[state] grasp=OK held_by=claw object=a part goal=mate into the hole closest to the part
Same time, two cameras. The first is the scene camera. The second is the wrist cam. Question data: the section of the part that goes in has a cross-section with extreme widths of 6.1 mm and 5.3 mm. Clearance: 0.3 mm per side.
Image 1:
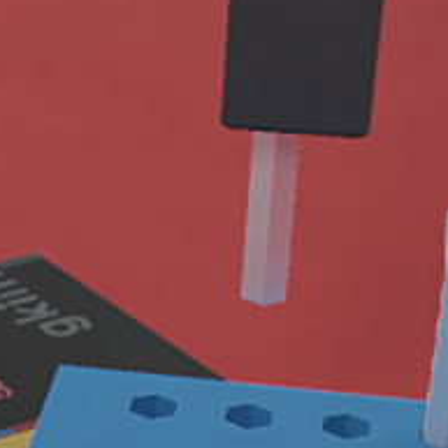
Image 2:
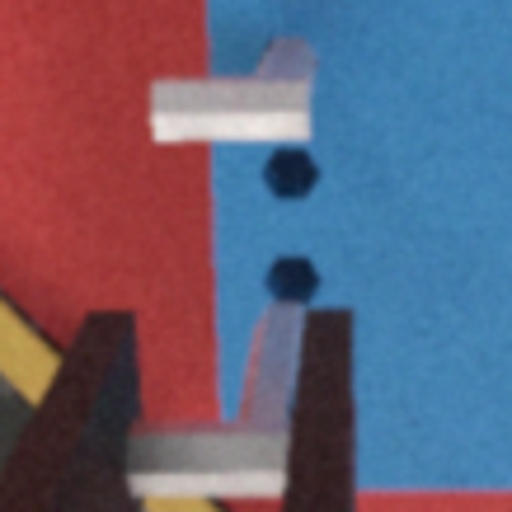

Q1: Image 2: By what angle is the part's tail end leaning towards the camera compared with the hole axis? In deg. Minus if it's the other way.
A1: 0
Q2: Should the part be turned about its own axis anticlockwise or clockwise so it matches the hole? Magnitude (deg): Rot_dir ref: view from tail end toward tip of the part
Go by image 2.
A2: 1 degree clockwise
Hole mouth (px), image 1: (249, 416)
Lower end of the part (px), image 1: (263, 296)
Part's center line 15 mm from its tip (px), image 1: (272, 183)
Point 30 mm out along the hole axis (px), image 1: (266, 199)
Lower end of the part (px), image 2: (285, 327)
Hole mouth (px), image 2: (292, 281)
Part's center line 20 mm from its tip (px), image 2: (274, 402)
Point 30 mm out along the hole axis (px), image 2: (278, 379)
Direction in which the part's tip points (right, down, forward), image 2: [0.03, -0.22, 0.97]
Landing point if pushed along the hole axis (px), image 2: (293, 276)
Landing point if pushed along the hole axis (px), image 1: (253, 416)
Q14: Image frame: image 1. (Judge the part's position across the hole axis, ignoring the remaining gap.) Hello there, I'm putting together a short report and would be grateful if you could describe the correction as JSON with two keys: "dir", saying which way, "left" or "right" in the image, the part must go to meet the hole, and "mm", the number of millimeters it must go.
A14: {"dir": "left", "mm": 0.6}
